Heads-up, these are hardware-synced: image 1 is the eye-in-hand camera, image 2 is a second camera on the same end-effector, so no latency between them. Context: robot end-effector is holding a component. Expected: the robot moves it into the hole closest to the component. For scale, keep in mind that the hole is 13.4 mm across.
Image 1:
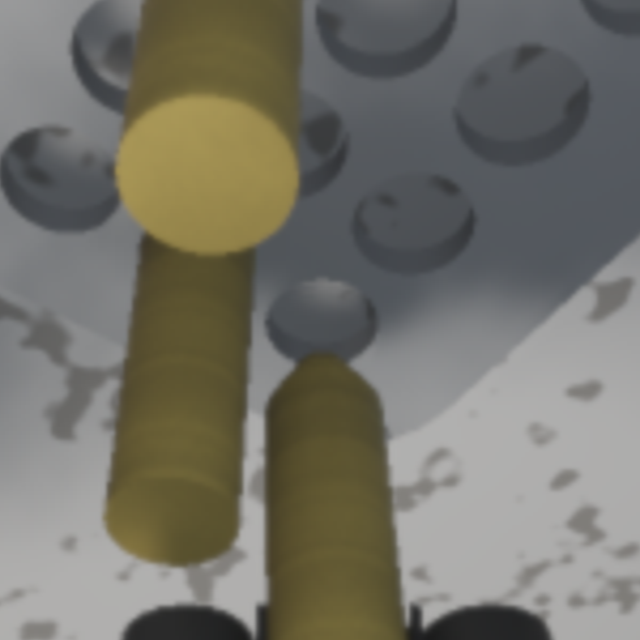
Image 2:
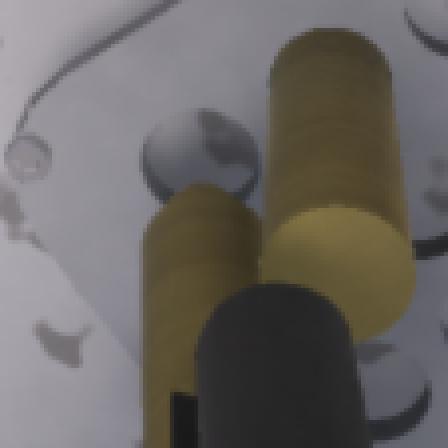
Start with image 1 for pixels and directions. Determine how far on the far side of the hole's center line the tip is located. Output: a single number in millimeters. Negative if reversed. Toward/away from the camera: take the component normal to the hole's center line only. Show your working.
Image 1: tip at (321, 373), hole at (321, 325)
Image 2: tip at (202, 206), hole at (200, 163)
Let g be the gap along the axis, d the offset away from image 1's camera, and s the offset to the right in image 1
s ≈ 0.0 mm
In image 1 it looks 5.4 mm out along the axis: 0.66 g + 0.75 d = 5.4
In image 2 it looks 0.8 mm across the axis (right is positive): -0.98 d - 0.22 s = 0.8
Solving: g = 9.1 mm, d = -0.8 mm
Answer: -0.8
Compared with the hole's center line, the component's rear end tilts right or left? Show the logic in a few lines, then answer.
Tip at (321, 373)
30 mm back along its center line: (331, 554)
If it were straight, that would be at (318, 579)
The difference has a component of 12.5 px right
At about 9.94 px/mm, that's 12.5 / 9.94 = 1.3 mm
Its rear end leans asin(1.3 / 30) = 2° that way, so its tip points left
Answer: Right
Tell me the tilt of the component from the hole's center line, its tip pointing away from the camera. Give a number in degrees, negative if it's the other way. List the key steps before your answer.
Tip at (321, 373)
30 mm back along its center line: (331, 554)
If it were straight, that would be at (318, 579)
The difference has a component of 22.6 px toward the camera
At about 6.22 px/mm, that's 22.6 / 6.22 = 3.6 mm
Its rear end leans asin(3.6 / 30) = 7° that way, so its tip points away from the camera
Answer: 7
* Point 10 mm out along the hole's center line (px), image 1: (320, 384)
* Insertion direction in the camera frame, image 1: [0.04, -0.82, 0.57]
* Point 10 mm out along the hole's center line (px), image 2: (194, 207)
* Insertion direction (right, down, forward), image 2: [0.11, -0.31, 0.94]
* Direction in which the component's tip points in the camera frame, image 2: [0.01, -0.39, 0.92]
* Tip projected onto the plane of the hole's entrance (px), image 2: (207, 166)
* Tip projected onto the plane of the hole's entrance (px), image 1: (322, 319)
